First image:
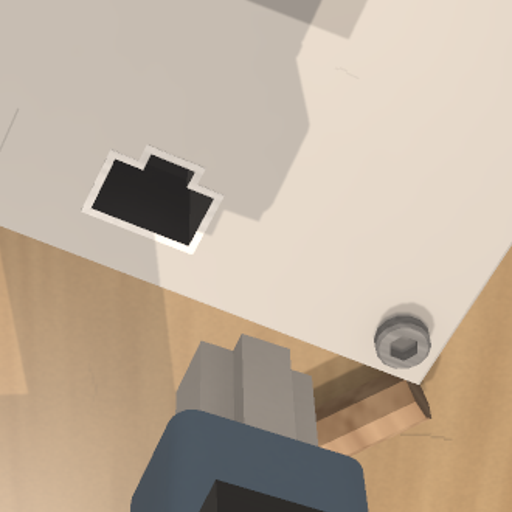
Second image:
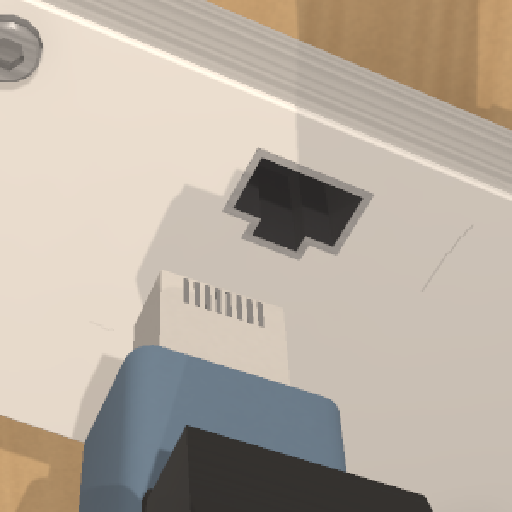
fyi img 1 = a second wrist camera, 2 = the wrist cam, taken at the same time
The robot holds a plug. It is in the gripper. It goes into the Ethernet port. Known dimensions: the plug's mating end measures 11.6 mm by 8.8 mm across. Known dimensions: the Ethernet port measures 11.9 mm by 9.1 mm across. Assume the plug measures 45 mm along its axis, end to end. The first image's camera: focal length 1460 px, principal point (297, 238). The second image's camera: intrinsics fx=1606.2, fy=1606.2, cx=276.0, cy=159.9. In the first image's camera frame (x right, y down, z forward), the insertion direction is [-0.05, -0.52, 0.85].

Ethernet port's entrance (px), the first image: (152, 203)
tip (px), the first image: (243, 382)
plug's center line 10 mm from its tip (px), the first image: (245, 448)
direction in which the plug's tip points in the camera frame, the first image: [-0.05, -0.52, 0.85]
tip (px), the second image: (208, 315)
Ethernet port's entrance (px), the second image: (298, 202)
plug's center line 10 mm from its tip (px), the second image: (210, 387)
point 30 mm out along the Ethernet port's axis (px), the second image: (318, 386)
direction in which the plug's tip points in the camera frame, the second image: [-0.05, -0.52, 0.85]
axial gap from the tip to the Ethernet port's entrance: 26.2 mm
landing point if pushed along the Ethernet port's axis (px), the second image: (205, 161)
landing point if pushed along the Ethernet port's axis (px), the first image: (240, 242)
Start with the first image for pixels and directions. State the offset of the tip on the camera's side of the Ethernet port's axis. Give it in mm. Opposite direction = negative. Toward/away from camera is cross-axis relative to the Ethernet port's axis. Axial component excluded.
-4.9
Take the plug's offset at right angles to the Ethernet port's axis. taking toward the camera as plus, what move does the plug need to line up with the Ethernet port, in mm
+4.9 mm
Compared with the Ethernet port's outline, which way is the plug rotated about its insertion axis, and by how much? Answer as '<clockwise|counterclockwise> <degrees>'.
counterclockwise 3.0
